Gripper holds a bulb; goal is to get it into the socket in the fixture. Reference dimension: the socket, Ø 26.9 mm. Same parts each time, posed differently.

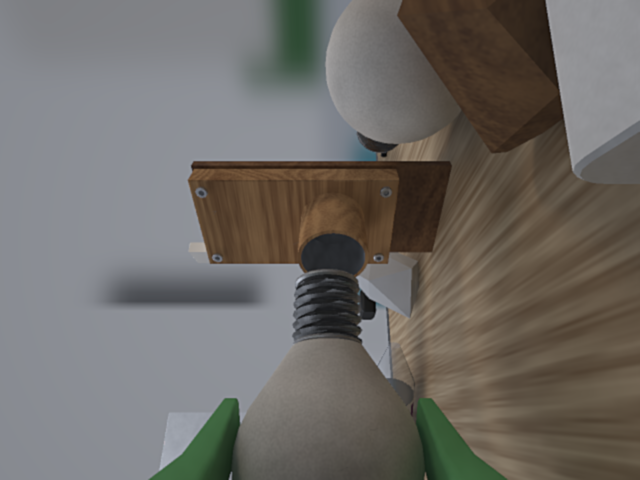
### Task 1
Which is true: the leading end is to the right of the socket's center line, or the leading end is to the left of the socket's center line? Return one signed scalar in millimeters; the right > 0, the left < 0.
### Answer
-3

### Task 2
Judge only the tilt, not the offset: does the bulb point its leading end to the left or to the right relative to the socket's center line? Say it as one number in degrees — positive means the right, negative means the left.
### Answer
0

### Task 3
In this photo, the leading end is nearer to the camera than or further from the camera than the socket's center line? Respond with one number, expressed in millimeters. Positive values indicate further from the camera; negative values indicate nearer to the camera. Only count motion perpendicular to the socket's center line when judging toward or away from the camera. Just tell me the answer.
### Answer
1

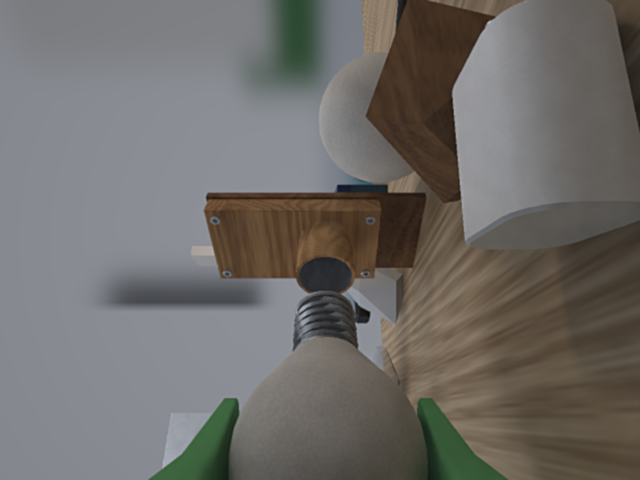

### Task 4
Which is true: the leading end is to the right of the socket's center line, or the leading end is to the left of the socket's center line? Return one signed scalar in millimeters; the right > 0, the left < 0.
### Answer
0

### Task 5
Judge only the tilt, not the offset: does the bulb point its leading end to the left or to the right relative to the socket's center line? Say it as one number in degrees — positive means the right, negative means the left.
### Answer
-1

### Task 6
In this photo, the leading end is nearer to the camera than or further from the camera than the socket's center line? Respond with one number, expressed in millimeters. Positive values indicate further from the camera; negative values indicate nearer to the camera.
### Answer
-6

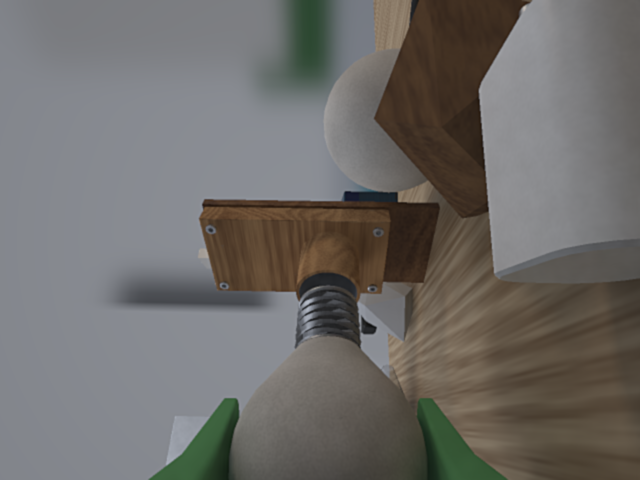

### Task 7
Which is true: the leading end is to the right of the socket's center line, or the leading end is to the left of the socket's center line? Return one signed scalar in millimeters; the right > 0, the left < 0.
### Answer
0

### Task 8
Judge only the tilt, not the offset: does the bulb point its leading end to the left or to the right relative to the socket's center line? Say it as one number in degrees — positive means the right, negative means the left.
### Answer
-2

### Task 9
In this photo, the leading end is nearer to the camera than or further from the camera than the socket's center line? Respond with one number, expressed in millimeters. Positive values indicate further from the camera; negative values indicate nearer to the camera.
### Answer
-5

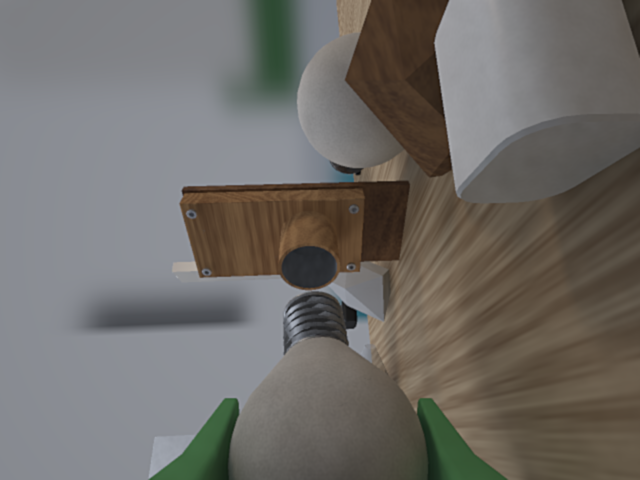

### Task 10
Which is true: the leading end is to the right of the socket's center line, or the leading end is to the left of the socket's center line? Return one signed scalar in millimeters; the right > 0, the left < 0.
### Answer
1

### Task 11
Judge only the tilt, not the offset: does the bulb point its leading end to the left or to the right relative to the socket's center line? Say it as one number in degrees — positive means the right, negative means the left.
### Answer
-3

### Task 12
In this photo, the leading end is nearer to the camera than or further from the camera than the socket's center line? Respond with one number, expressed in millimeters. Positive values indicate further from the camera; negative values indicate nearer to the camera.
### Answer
3

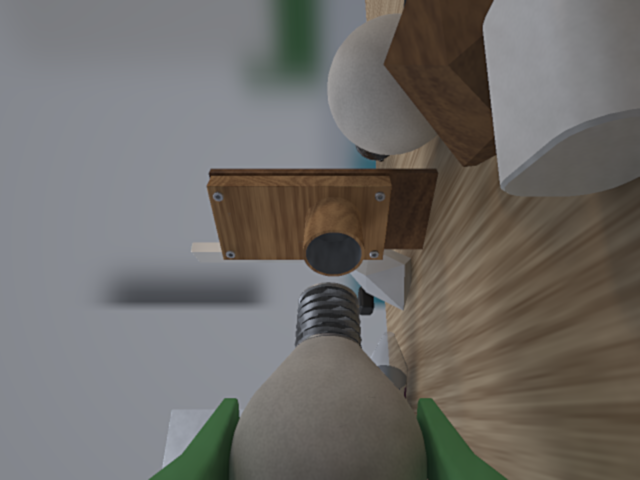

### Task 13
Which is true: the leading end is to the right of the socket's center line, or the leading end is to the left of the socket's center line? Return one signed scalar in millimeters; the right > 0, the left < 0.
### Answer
-3

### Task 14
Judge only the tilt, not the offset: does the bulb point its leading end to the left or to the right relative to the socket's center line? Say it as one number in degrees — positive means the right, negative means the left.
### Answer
0

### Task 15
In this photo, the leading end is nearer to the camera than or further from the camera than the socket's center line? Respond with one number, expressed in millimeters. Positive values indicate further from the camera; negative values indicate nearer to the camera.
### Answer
1

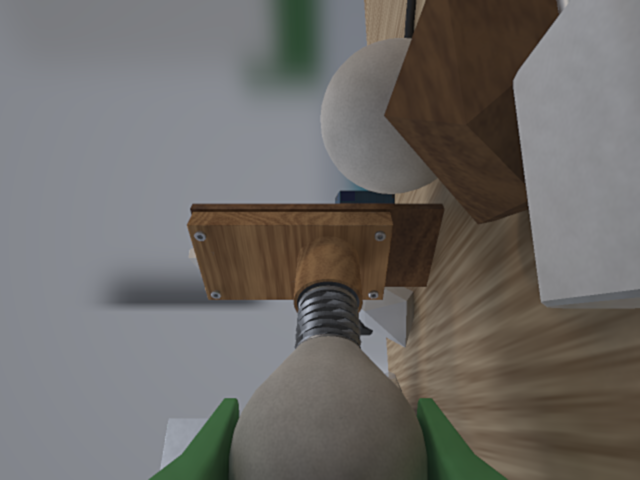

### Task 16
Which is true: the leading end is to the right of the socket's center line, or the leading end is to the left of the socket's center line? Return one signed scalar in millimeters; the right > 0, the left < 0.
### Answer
0

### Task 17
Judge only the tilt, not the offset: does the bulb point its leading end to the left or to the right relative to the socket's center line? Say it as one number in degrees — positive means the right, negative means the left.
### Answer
0

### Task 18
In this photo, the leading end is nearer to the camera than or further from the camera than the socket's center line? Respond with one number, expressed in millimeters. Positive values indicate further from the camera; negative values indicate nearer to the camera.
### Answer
0

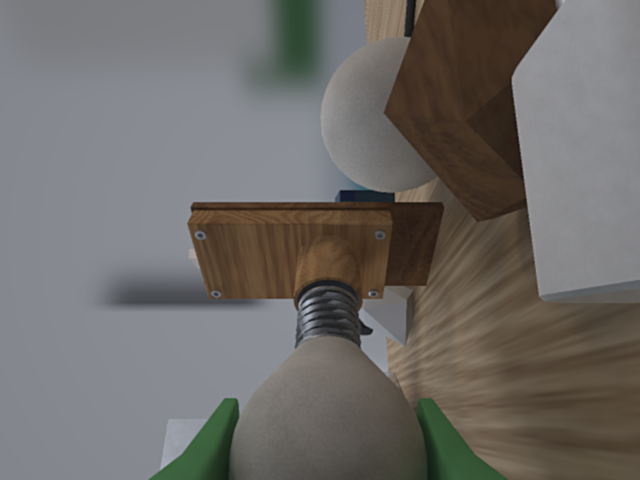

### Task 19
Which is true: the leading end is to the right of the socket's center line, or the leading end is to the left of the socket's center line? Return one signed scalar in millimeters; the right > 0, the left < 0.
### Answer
0

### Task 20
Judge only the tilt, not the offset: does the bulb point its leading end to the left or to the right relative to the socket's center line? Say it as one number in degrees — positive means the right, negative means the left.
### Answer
0

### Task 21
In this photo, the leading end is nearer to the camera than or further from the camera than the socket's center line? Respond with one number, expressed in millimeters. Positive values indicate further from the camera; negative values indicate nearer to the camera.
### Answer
0

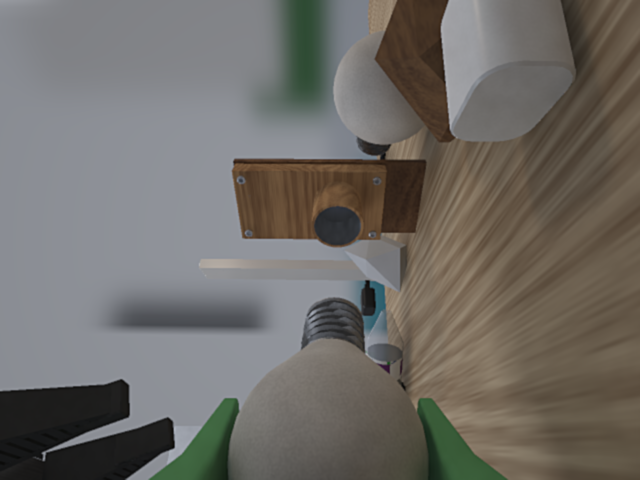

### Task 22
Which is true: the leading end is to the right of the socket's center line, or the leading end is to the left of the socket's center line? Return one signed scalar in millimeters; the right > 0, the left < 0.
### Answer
-2

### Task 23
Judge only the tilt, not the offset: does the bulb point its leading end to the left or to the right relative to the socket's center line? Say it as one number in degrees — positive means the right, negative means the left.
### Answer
2

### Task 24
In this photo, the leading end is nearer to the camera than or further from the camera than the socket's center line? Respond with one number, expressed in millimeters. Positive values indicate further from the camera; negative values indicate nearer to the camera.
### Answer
7
